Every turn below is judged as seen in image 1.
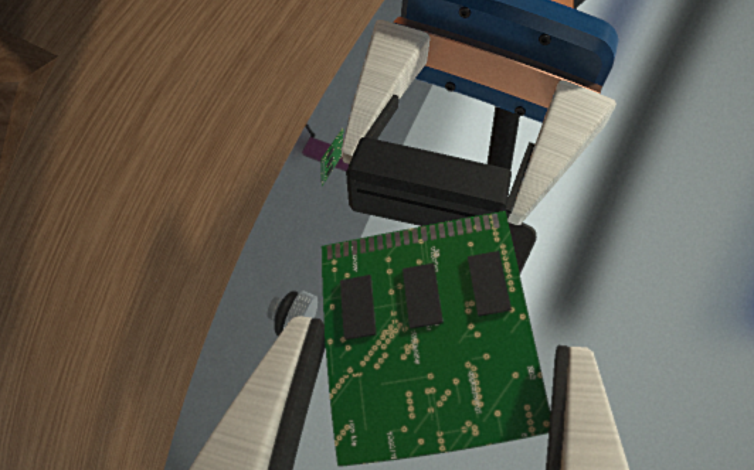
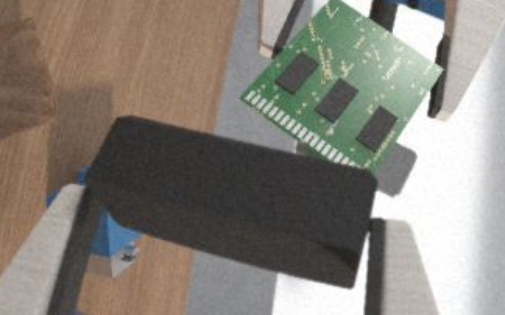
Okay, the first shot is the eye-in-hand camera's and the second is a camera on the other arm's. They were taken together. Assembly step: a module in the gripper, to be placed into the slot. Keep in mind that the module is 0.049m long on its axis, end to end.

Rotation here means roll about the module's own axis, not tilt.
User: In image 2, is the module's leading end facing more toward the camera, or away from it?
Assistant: Toward
